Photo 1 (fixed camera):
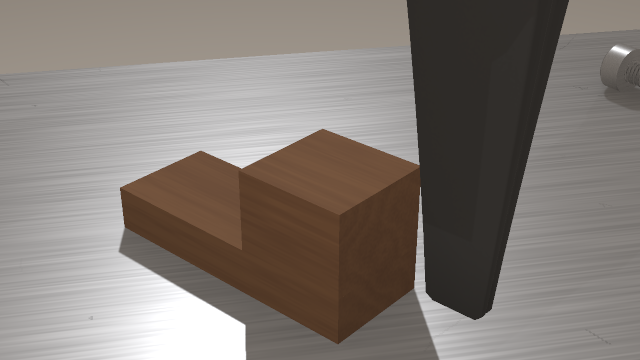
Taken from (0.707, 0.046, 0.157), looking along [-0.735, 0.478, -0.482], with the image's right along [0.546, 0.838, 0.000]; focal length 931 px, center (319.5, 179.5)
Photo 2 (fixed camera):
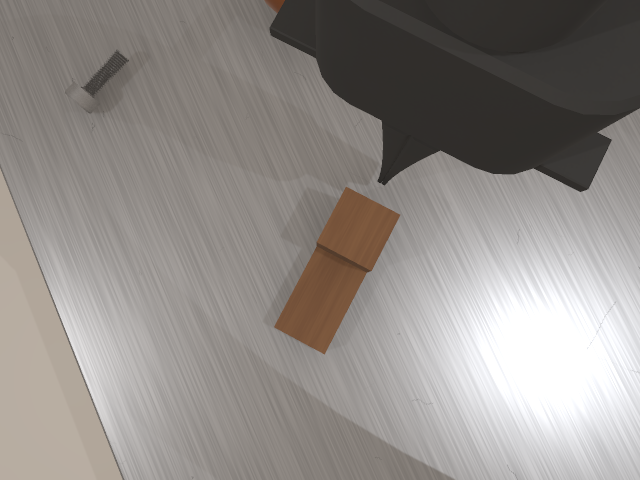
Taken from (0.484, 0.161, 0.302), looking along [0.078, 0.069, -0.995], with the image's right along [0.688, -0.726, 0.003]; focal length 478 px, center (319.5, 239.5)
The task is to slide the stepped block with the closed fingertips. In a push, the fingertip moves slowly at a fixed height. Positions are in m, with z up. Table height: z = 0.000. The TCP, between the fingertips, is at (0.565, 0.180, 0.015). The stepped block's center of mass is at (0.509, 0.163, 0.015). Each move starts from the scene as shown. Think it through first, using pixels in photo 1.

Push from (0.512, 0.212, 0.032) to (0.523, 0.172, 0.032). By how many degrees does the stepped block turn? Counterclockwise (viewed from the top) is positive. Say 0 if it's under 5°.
Center of mass: (287, 225)
Path: (427, 139) to (340, 189)
Looking along the push, its line passes 0.016 m left of the center of mass.
Pushing on the left turns it clockwise.
Answer: -13

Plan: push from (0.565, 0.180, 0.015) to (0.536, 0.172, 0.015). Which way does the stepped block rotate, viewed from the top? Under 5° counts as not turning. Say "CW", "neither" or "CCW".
Center of mass: (287, 225)
Path: (457, 306) to (365, 262)
The line of the push goes through the center of mass.
That leaves almost no lever to turn it.
Answer: neither

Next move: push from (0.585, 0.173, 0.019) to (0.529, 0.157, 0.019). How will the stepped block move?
Center of mass: (287, 225)
Path: (494, 344) to (306, 253)
Looking along the push, its line passes 0.011 m left of the center of mass.
Pushing on the left turns it clockwise.
Answer: It slides, and turns clockwise by about 10° (seen from above).

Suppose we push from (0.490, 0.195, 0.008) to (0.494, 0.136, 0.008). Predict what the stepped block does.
Center of mass: (287, 225)
Path: (340, 191) to (182, 250)
Looking along the push, its line passes 0.017 m right of the center of mass.
Pushing on the right turns it counterclockwise.
Answer: It slides, and turns counterclockwise by about 50° (seen from above).

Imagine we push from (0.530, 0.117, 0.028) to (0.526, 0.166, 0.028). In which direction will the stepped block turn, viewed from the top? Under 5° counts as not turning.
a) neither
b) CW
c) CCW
Center of mass: (287, 225)
Path: (167, 276) to (327, 212)
Looking along the push, its line passes 0.017 m right of the center of mass.
Pushing on the right turns it counterclockwise.
Answer: c

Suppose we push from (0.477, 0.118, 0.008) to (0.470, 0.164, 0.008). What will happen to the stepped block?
Center of mass: (287, 225)
Path: (102, 242) to (227, 191)
Looking along the push, its line passes 0.038 m left of the center of mass.
Pushing on the left turns it clockwise.
Answer: It slides, and turns clockwise by about 30° (seen from above).

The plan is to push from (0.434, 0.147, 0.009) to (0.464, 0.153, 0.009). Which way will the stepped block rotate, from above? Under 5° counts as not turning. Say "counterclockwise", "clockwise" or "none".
Center of mass: (287, 225)
Path: (135, 158) to (189, 189)
Looking along the push, its line passes 0.001 m right of the center of mass.
That leaves almost no lever to turn it.
Answer: none

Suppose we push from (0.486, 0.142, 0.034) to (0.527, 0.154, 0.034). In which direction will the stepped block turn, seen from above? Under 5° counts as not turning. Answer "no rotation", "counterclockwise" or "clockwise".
Center of mass: (287, 225)
Path: (182, 158) to (290, 207)
Looking along the push, its line passes 0.014 m right of the center of mass.
Pushing on the right turns it counterclockwise.
Answer: counterclockwise
